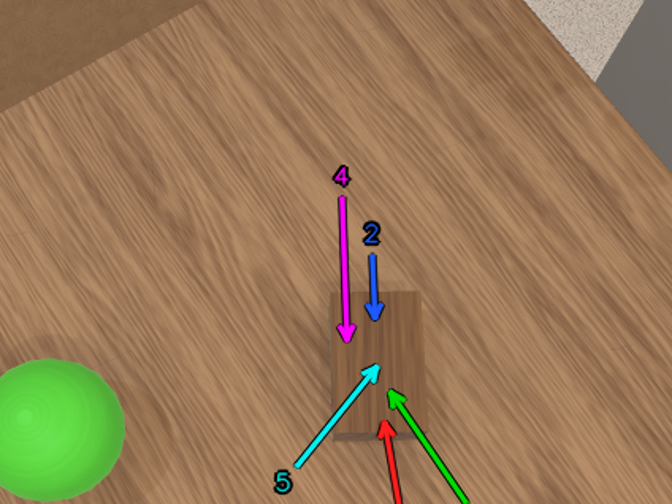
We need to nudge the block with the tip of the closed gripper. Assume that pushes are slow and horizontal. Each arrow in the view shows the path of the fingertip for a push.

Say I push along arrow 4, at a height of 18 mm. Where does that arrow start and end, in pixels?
From [342, 198] to [346, 339]

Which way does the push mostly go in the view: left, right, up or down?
down

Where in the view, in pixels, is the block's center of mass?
[376, 367]

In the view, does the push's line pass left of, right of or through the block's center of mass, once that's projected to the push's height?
Left of it

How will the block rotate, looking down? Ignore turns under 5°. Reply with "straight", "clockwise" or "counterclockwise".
counterclockwise
